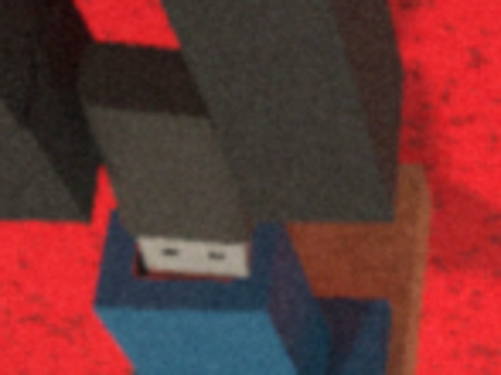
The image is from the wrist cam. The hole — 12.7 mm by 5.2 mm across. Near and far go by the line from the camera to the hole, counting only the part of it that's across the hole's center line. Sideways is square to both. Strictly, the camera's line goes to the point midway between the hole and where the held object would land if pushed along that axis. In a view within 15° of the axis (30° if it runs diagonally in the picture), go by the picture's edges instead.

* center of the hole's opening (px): (187, 259)
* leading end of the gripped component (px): (199, 255)
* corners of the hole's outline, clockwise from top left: (140, 240), (239, 243), (234, 278), (134, 276)
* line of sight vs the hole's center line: 34°
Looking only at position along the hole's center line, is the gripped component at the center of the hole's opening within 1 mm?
no
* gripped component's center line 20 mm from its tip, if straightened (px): (150, 163)
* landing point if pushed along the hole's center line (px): (215, 284)
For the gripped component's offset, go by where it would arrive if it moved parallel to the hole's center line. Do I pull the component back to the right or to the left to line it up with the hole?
left
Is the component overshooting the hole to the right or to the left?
right
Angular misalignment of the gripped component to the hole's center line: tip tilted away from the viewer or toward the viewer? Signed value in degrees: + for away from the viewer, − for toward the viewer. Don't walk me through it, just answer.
11
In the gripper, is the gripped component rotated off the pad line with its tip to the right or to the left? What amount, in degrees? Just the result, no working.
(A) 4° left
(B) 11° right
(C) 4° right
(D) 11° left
D
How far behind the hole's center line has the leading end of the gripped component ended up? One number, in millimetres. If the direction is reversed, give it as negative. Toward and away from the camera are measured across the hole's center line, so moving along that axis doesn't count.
-5
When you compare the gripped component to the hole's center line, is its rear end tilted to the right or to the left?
right
